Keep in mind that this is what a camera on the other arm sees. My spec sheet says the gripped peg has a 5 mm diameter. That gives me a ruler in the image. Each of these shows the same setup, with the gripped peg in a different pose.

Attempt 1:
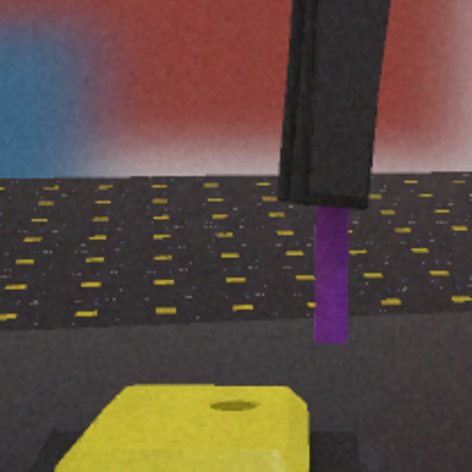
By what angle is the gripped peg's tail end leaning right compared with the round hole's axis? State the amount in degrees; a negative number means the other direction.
1
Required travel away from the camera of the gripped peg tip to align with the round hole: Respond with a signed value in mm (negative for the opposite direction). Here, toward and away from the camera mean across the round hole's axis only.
-23.1
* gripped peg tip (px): [330, 342]
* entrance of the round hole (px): [233, 404]

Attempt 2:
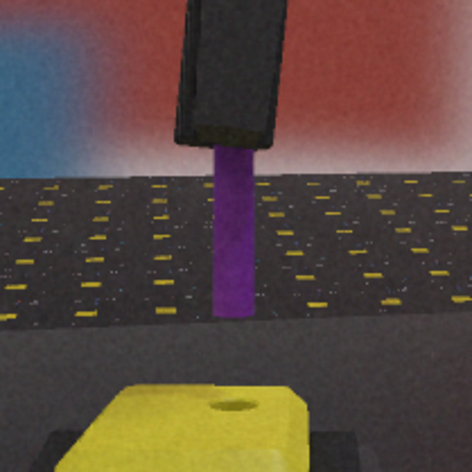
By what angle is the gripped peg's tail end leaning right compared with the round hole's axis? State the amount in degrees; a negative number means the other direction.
0
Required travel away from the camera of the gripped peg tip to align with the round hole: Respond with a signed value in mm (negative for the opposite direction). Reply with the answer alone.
0.0
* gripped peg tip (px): [233, 314]
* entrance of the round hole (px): [233, 404]

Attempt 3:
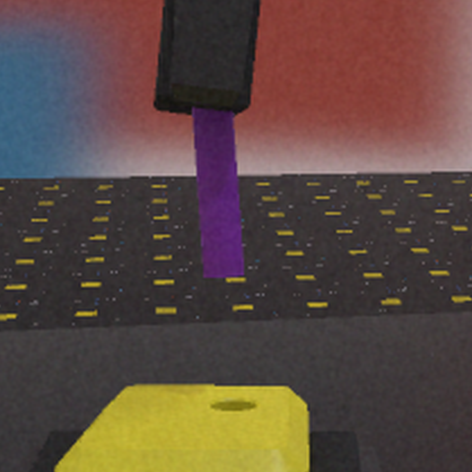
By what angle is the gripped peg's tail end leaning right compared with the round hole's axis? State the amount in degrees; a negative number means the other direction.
-4
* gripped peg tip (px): [224, 276]
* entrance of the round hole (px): [233, 404]

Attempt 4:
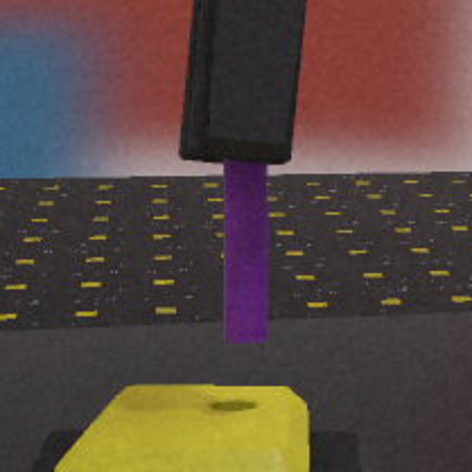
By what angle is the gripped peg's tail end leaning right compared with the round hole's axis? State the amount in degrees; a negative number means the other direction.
0
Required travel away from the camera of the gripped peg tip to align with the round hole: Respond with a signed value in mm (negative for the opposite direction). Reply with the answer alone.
7.0
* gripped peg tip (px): [245, 339]
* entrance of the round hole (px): [233, 404]
